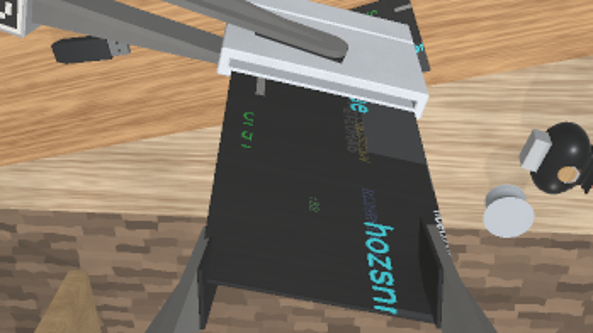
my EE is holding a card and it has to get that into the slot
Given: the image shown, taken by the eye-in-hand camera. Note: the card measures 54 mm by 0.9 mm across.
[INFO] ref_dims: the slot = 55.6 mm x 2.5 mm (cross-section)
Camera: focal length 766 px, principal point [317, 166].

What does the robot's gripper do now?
It's lined up and straight, so slide it straight in.

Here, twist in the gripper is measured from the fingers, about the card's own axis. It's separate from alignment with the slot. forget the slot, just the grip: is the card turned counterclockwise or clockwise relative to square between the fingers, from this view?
clockwise

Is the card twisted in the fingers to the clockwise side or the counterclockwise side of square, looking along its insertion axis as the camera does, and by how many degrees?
the clockwise side, 15 degrees
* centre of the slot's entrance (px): [324, 85]
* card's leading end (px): [324, 92]
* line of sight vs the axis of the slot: 28 degrees
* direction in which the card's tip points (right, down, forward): [-0.02, -0.55, 0.83]
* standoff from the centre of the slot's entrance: 3.7 mm
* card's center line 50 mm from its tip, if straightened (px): [330, 195]
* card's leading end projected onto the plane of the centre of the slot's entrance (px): [324, 86]
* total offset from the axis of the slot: 0.6 mm
